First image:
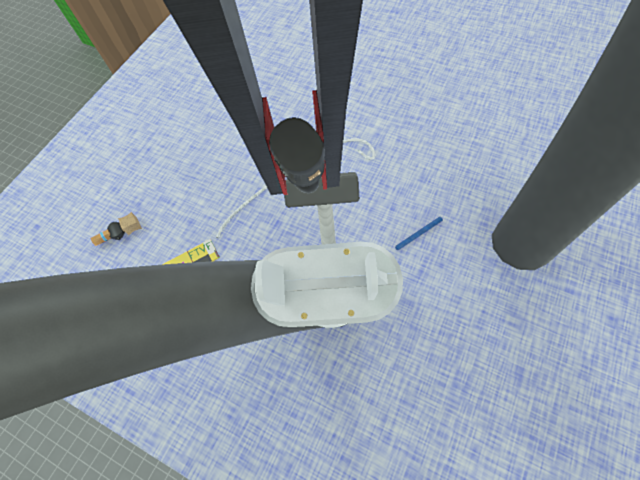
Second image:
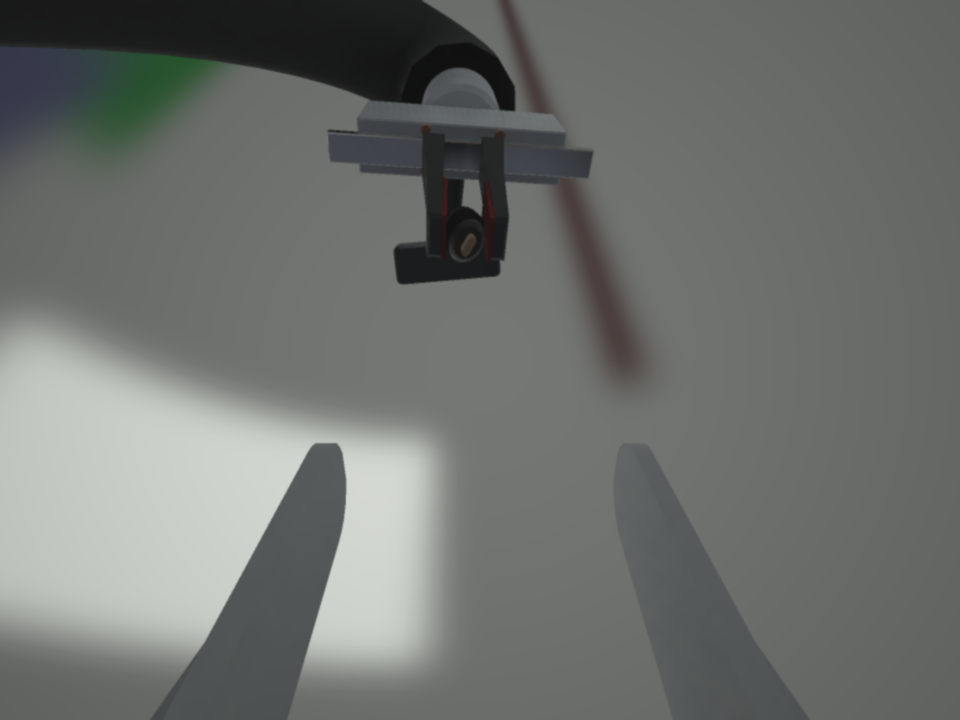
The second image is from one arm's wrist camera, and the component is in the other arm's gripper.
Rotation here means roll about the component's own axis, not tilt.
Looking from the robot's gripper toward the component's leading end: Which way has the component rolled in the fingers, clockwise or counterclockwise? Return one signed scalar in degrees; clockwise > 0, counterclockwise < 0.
-28
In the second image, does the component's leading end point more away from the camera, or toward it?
toward
